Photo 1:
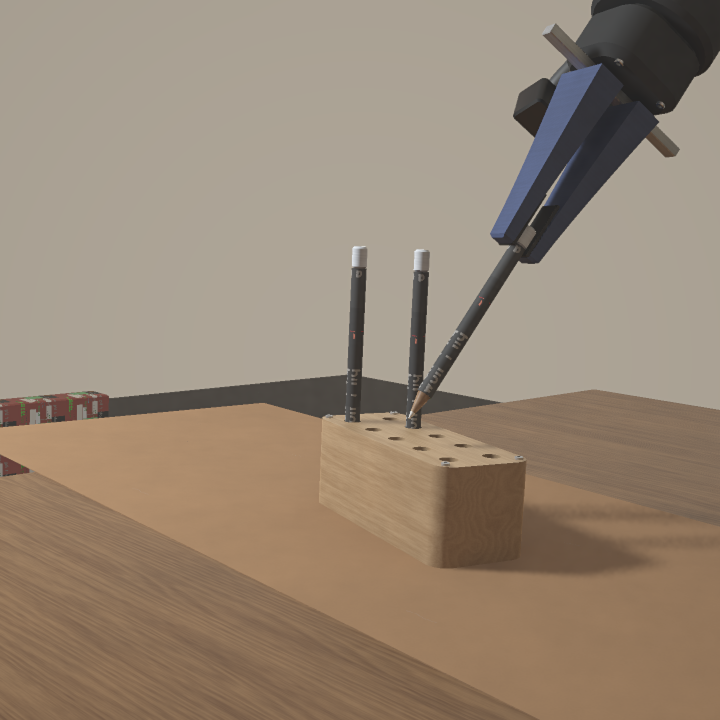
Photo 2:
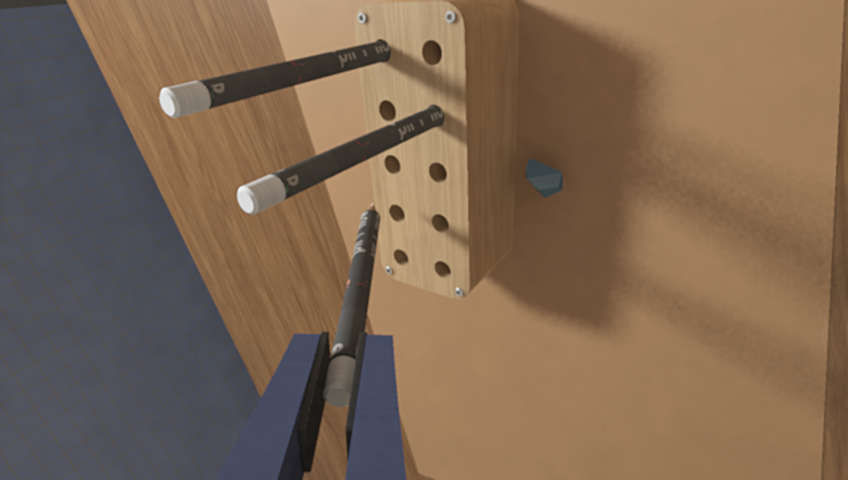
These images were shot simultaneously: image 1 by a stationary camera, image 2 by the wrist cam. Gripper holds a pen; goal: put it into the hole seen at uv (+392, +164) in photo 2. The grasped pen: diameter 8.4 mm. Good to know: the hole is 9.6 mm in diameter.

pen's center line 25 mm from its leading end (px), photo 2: (369, 228)
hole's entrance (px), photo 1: (396, 438)
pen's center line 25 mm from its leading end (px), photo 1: (434, 377)
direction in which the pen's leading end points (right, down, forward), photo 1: [-0.54, 0.83, -0.15]
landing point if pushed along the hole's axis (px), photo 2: (391, 193)

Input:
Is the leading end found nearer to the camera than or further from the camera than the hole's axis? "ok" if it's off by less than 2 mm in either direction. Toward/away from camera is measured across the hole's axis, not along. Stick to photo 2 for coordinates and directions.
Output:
further
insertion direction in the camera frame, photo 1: [-0.04, 0.99, 0.13]
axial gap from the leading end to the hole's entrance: 14 mm

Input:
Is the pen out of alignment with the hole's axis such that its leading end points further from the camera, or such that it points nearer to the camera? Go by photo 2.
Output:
further

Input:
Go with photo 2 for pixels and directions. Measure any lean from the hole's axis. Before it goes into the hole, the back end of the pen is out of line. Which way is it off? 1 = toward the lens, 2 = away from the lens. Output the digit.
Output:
1
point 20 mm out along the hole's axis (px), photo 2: (365, 178)
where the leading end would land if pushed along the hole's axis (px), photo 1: (407, 444)

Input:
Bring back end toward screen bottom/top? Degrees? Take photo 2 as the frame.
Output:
Toward screen top, 17°

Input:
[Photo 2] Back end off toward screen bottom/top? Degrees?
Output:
Toward screen bottom, 17°
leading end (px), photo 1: (409, 418)
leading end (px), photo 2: (373, 204)
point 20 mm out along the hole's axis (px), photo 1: (398, 401)

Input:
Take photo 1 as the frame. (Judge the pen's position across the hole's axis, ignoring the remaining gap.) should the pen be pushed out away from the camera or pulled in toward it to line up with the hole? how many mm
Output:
pushed out away from the camera, 14 mm

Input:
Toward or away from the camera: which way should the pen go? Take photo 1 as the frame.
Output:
Away from the camera

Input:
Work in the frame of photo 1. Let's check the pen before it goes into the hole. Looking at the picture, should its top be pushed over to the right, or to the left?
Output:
Left

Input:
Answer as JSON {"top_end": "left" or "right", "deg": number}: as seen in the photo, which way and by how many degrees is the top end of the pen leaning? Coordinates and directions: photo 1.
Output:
{"top_end": "right", "deg": 29}
